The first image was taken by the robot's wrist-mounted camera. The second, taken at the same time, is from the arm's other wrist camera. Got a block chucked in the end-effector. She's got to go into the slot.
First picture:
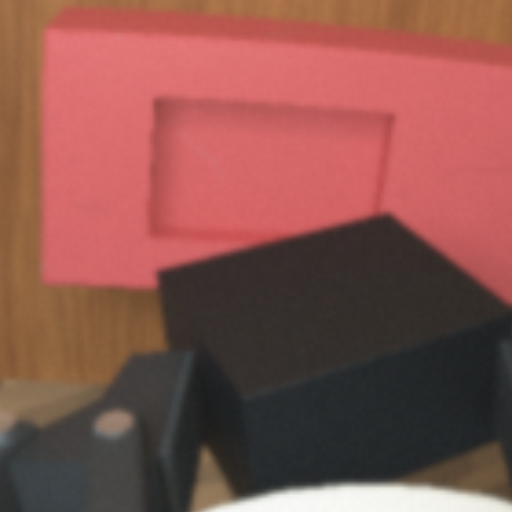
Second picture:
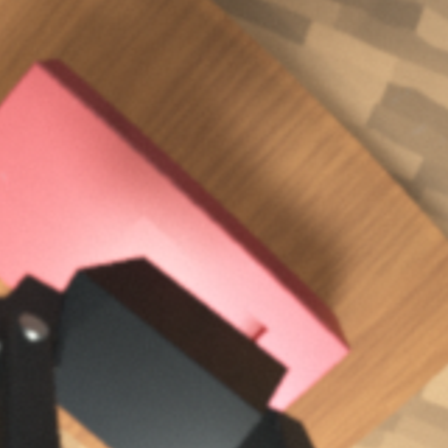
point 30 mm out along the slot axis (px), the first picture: (283, 235)
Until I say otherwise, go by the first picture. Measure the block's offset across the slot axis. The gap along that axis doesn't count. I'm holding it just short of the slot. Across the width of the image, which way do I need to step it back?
To the right.
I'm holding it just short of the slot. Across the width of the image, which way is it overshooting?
To the left.
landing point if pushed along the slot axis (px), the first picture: (263, 212)
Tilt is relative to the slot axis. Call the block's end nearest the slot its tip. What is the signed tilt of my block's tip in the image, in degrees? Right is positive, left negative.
-17.7°
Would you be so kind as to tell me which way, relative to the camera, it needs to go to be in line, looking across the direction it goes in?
Toward the camera
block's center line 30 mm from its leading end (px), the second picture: (142, 383)
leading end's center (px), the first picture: (280, 301)
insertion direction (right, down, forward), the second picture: [0.10, -0.36, 0.93]
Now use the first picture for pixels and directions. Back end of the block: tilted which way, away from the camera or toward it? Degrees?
Away from the camera, 5.6°
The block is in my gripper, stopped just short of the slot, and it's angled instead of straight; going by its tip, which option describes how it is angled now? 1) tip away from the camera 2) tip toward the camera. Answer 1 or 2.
2
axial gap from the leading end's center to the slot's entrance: 38.6 mm
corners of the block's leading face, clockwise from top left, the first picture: (154, 270), (388, 211), (387, 327), (173, 391)
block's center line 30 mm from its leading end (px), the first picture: (368, 398)
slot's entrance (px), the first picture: (269, 175)
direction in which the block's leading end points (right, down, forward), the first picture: [-0.45, -0.45, 0.77]
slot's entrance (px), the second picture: (170, 310)
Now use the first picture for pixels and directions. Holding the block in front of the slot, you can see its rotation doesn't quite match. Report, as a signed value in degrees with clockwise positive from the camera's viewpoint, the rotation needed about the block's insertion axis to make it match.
+9.6 degrees
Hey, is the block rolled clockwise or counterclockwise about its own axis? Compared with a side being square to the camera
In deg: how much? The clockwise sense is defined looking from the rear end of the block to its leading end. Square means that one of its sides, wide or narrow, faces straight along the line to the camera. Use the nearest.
clockwise, 31.8 degrees
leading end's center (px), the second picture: (186, 351)
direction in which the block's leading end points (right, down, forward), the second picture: [0.33, -0.14, 0.93]
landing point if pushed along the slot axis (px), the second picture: (192, 292)
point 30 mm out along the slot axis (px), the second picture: (163, 356)
